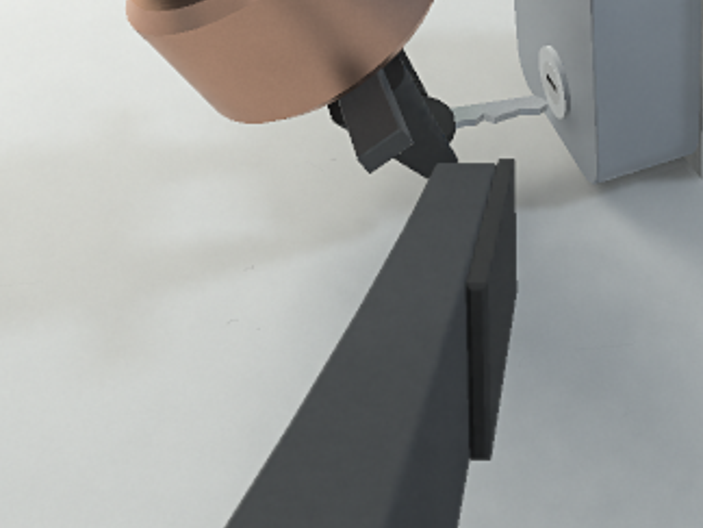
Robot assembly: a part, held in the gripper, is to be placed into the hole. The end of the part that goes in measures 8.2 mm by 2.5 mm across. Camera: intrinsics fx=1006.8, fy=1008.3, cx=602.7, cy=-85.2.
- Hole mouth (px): (551, 82)
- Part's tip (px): (546, 104)
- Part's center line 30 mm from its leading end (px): (451, 119)
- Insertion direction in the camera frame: [0.92, -0.20, 0.35]
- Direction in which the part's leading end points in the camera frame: [0.93, -0.08, 0.35]
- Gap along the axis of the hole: 3.6 mm
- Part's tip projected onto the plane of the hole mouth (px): (557, 101)
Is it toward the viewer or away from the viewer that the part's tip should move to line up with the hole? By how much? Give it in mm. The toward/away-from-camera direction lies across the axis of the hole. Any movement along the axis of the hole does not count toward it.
Unclear from this view: somewhere between 6.0 mm toward and 5.0 mm away. I'd look again from closer, or from another side.
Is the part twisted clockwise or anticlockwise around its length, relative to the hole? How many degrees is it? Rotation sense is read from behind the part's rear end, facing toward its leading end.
Hard to tell from this view: somewhere between 23° clockwise and 16° anticlockwise. I'd look again from closer, or from another side.
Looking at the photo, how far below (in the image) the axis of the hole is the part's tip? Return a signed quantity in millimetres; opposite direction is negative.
6.1
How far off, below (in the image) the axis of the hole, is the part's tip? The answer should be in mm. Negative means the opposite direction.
6.1
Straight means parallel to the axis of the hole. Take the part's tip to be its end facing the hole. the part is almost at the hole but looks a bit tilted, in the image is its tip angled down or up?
its tip is angled down.
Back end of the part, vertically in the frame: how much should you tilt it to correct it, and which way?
7°, down
